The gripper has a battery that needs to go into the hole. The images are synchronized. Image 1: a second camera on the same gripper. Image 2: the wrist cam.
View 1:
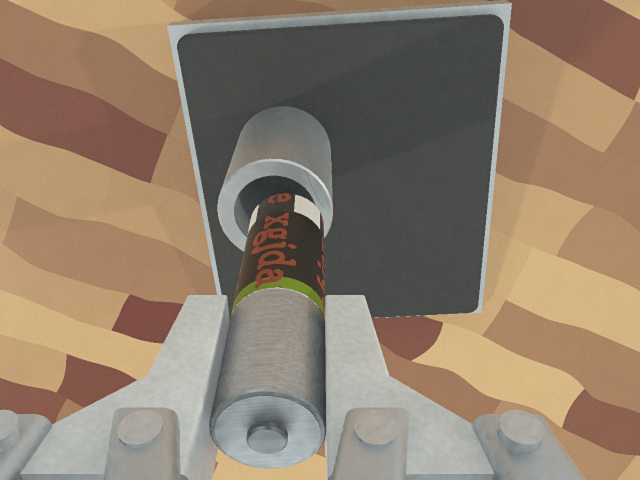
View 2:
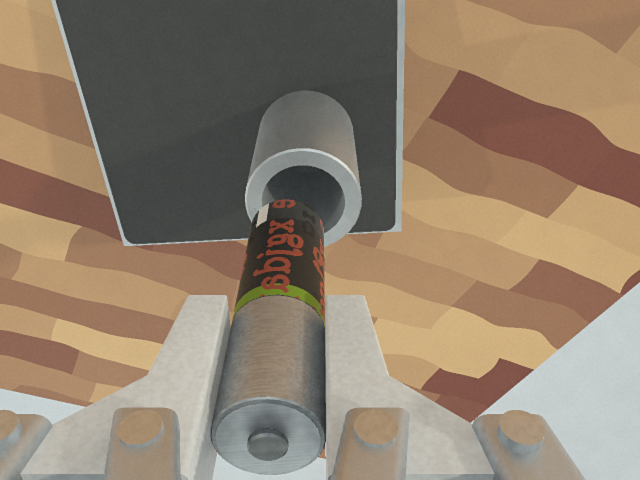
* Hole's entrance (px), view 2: [303, 203]
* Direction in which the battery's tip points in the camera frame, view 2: [0.00, -0.53, 0.85]
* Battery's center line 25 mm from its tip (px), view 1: [279, 305]
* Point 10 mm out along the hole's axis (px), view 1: [271, 237]
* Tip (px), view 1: [287, 225]
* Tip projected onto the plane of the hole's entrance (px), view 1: [289, 206]
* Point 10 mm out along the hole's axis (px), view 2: [302, 228]
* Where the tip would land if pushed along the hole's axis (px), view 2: [289, 209]
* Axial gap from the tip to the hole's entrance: 8.1 mm
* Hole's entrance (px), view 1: [275, 213]
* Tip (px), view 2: [287, 231]
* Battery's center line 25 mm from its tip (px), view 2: [280, 311]
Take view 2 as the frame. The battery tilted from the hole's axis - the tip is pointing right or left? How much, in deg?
0°
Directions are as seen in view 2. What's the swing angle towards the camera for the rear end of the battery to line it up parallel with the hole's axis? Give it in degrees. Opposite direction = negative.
-1
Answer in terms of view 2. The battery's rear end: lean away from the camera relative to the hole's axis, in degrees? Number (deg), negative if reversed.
-1
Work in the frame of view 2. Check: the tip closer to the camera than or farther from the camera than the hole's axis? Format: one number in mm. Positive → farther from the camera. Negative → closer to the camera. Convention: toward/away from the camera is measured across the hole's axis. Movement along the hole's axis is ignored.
1.9
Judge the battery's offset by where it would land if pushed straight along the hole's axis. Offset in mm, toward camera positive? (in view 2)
-1.9 mm
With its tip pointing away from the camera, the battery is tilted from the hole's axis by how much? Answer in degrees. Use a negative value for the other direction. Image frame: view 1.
-1
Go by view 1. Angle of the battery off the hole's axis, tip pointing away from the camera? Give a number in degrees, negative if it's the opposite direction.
-1
